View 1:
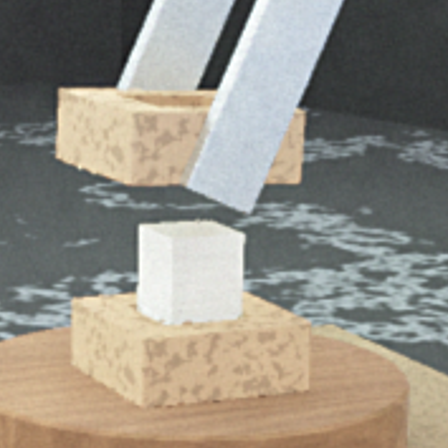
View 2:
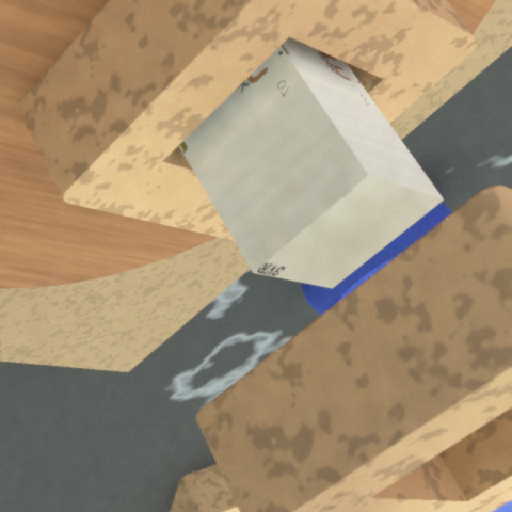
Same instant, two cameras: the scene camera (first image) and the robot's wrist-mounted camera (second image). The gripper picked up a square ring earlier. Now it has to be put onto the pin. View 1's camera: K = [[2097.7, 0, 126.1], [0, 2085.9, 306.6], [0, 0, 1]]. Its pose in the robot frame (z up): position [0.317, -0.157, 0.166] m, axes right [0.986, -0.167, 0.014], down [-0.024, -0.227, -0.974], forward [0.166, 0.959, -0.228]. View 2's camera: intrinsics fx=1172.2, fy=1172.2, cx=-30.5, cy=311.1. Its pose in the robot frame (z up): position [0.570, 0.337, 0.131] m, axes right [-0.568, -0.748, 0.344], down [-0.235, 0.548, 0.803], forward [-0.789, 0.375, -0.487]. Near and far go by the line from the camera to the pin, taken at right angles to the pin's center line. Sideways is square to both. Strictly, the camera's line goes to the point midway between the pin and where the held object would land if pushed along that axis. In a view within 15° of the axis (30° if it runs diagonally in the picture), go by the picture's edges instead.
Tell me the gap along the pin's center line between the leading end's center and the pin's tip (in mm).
15 mm
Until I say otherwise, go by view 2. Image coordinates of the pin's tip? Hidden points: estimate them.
(349, 236)
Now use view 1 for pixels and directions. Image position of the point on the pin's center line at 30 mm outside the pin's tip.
(193, 111)
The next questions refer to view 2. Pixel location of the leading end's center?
(427, 332)
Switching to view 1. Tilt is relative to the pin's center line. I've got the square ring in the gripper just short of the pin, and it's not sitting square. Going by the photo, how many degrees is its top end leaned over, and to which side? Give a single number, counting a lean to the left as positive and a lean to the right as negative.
-2°
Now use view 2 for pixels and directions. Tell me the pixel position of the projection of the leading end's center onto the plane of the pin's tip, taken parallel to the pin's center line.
(366, 240)
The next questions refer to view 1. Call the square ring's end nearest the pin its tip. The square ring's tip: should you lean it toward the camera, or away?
away
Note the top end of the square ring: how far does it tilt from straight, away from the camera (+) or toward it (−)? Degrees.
2°
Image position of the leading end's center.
(176, 170)
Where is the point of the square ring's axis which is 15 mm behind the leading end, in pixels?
(179, 110)
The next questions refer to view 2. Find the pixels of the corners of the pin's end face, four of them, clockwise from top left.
(253, 272), (368, 174), (443, 199), (332, 288)
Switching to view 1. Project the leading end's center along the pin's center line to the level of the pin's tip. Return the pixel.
(174, 230)
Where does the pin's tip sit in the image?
(191, 229)
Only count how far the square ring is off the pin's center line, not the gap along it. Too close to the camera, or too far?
Too close.
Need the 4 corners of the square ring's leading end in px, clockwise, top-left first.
(53, 157), (216, 156), (303, 183), (130, 186)
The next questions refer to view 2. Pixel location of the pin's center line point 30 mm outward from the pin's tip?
(474, 429)
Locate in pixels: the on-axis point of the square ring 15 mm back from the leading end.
(489, 432)
